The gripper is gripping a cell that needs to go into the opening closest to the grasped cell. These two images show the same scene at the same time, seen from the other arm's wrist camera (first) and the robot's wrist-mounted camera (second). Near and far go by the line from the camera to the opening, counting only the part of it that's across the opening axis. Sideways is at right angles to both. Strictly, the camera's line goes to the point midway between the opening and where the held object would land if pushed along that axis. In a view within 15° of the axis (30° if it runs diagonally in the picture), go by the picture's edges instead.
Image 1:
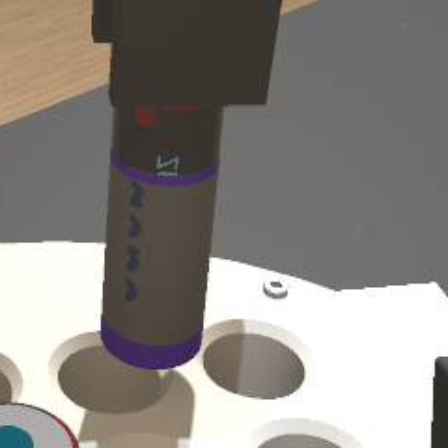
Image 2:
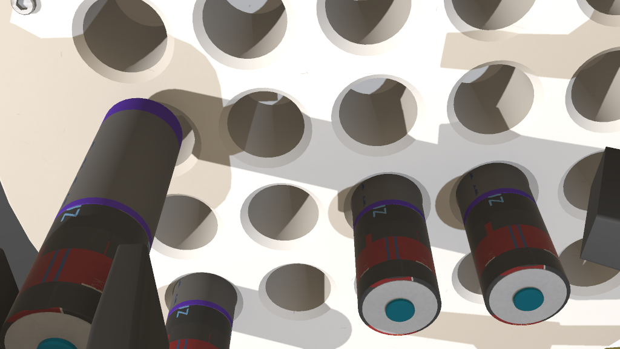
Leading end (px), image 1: [150, 337]
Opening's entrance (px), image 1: [109, 370]
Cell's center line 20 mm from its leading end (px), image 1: [157, 244]
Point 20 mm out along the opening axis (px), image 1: [115, 279]
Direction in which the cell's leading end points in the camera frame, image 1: [-0.02, 0.92, 0.40]
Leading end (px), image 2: [143, 131]
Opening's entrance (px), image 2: [155, 141]
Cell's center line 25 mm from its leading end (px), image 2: [118, 196]
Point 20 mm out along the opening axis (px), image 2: [137, 189]
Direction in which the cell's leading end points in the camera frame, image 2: [0.00, -0.57, 0.82]
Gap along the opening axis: 7.0 mm
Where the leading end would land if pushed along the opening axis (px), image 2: [149, 116]
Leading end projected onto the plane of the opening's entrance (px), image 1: [148, 368]
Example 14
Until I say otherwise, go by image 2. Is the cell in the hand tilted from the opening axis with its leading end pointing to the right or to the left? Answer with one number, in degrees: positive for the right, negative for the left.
0
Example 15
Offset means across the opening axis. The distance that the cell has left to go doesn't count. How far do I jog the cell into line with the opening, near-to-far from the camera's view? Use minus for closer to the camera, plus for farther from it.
+6.3 mm
